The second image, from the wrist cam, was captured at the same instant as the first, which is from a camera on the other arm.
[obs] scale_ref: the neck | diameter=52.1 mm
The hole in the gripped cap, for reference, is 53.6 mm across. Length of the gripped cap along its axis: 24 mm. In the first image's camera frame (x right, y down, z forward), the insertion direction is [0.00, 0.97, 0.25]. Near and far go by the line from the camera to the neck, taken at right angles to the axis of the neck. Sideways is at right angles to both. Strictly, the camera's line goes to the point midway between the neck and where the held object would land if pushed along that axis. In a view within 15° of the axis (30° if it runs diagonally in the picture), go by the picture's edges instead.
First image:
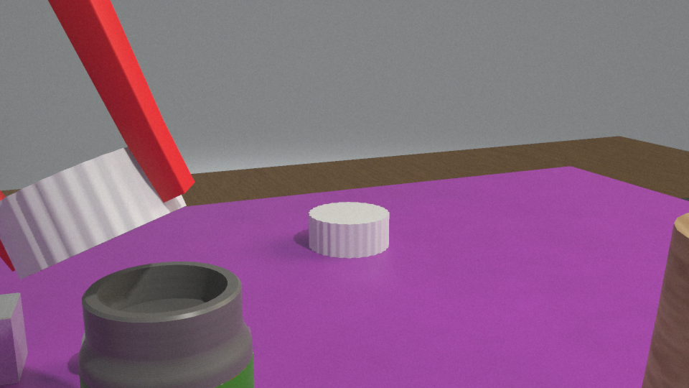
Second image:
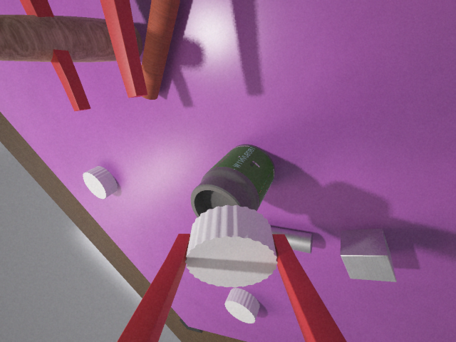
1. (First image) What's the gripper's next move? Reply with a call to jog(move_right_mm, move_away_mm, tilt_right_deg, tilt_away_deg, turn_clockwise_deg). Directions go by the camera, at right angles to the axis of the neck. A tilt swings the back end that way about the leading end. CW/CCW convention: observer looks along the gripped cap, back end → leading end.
jog(17.2, -11.7, 20, -17, 0)
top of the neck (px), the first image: [163, 286]
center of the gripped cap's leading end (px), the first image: [106, 241]
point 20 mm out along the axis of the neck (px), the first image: [159, 230]
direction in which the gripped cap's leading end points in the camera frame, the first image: [0.41, 0.91, 0.07]
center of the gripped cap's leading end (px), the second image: [231, 233]
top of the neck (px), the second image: [215, 211]
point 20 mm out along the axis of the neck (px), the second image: [202, 228]
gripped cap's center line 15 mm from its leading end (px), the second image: [231, 251]
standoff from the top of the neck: 14 mm
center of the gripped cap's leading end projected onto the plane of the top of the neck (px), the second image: [238, 220]
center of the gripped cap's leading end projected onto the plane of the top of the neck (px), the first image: [109, 280]
